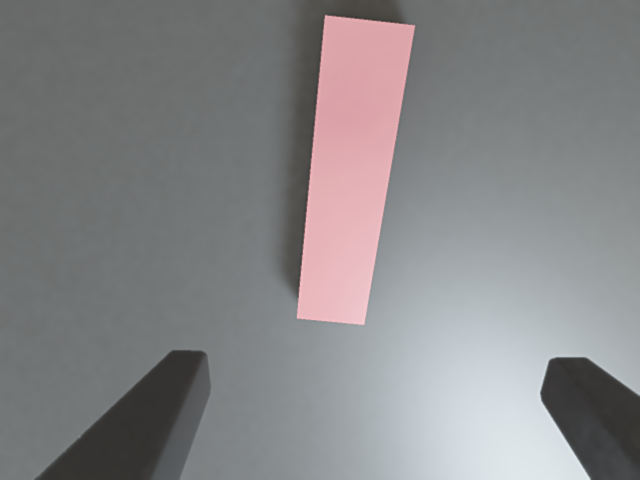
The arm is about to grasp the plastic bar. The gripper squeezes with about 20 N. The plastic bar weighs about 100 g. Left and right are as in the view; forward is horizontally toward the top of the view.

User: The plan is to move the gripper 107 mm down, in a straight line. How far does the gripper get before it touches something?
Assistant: All the way

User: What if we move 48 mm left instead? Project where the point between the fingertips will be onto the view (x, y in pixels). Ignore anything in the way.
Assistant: (131, 370)

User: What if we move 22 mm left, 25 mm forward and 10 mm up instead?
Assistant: (246, 286)

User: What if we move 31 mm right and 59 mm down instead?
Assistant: (453, 249)

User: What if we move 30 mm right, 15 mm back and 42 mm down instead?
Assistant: (456, 319)

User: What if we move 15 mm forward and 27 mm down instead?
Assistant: (367, 248)

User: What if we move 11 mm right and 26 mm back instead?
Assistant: (420, 469)
